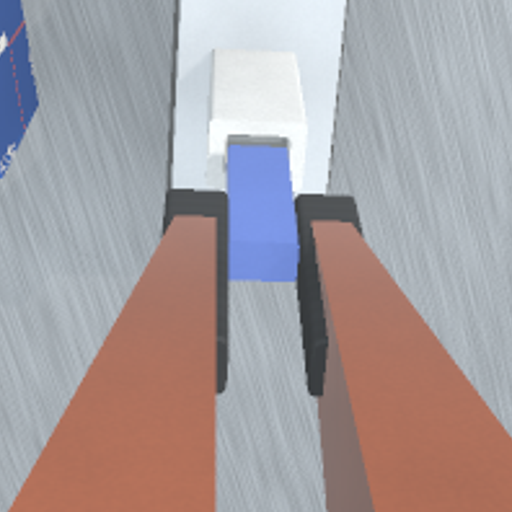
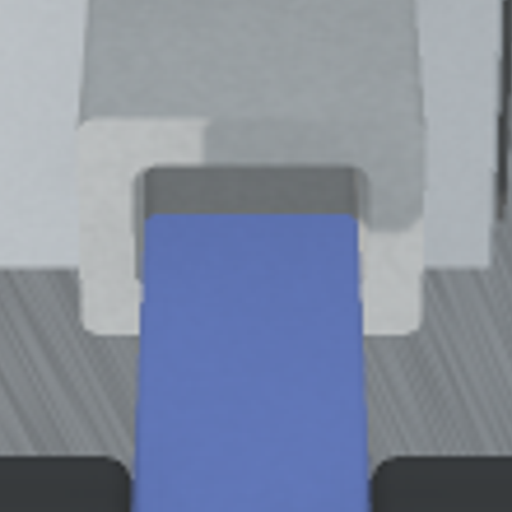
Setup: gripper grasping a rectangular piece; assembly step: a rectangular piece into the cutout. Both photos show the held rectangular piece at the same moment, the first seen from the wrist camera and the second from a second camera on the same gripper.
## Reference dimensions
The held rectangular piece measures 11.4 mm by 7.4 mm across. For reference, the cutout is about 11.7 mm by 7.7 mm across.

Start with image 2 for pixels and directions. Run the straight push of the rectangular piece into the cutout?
Yes. It's lined up and straight, so slide it straight in.
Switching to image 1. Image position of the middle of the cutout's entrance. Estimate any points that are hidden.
(256, 155)
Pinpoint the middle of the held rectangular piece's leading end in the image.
(256, 163)
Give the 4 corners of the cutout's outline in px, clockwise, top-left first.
(227, 136), (288, 139), (285, 174), (224, 172)
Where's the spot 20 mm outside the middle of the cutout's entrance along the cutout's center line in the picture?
(259, 208)
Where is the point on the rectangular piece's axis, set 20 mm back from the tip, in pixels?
(260, 217)
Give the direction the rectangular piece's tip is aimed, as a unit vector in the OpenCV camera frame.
[-0.07, -0.35, 0.93]
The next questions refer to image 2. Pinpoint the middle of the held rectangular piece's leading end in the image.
(251, 269)
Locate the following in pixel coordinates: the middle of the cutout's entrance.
(251, 228)
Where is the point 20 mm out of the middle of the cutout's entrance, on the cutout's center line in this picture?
(251, 498)
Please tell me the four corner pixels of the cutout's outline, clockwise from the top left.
(143, 172), (359, 172), (357, 284), (145, 284)
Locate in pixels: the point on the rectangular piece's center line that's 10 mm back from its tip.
(251, 401)
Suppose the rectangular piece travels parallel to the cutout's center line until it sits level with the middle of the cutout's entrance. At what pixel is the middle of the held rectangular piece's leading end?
(251, 229)
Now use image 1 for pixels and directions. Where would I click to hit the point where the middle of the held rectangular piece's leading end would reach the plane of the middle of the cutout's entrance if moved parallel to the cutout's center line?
(256, 155)
